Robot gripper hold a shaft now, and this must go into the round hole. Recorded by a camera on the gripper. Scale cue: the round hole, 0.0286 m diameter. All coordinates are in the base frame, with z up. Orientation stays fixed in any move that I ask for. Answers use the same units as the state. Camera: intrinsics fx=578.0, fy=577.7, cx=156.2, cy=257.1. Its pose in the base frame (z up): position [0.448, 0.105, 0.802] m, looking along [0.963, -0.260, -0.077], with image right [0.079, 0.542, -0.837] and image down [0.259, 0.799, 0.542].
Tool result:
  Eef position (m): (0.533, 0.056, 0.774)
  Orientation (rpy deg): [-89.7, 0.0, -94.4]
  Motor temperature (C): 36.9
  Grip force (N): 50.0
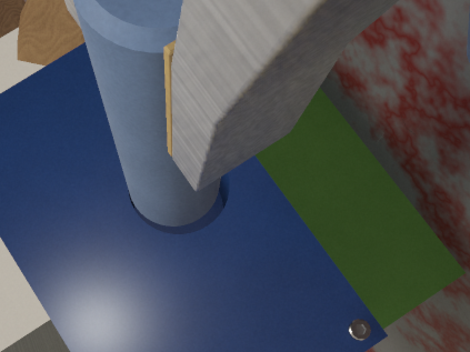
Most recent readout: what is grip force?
50.0 N
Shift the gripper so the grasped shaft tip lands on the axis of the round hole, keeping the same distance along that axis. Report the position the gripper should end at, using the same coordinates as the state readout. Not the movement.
(0.533, 0.053, 0.771)
